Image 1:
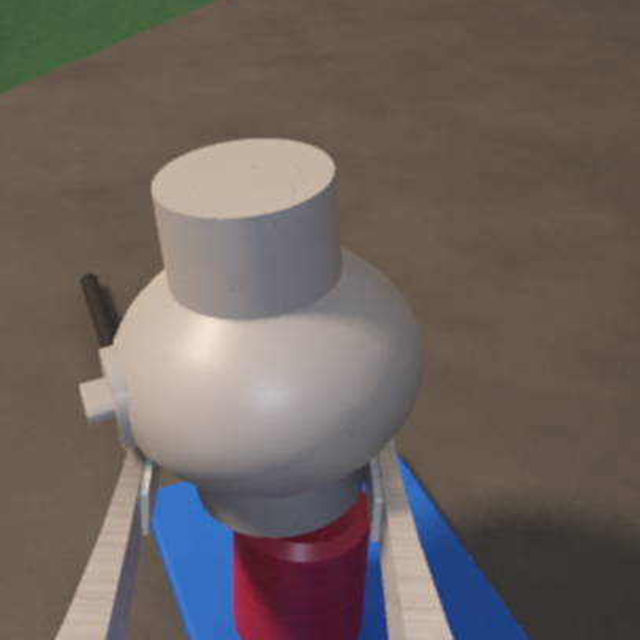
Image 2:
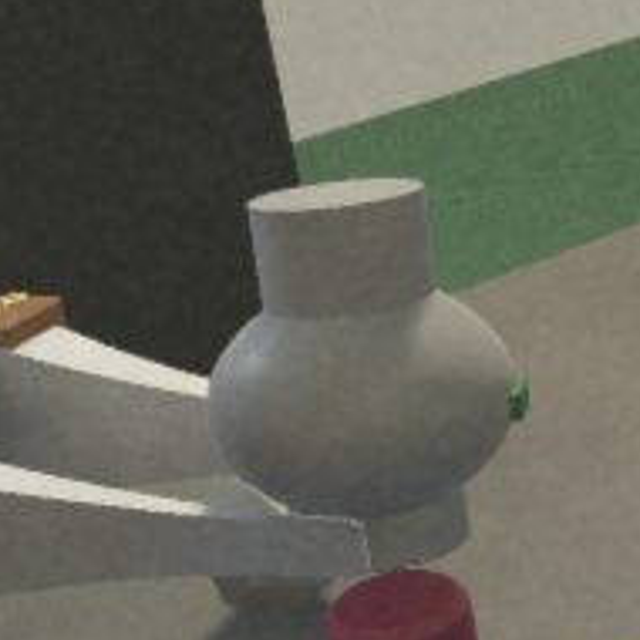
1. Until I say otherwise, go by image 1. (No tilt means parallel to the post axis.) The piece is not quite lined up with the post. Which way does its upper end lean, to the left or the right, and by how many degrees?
To the left, 7°

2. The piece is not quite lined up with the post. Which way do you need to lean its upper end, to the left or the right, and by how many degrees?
To the right, 7°

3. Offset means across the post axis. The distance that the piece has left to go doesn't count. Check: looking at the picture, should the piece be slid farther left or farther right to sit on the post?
Farther right

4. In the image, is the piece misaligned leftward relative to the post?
Yes

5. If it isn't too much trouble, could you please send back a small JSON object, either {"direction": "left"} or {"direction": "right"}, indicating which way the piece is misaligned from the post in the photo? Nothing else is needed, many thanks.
{"direction": "left"}

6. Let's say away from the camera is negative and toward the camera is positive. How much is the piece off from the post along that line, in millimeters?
+3 mm

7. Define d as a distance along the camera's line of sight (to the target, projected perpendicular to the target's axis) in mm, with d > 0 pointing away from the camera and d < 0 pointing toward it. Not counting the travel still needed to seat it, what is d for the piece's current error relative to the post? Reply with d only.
-3

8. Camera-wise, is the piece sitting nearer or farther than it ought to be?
nearer
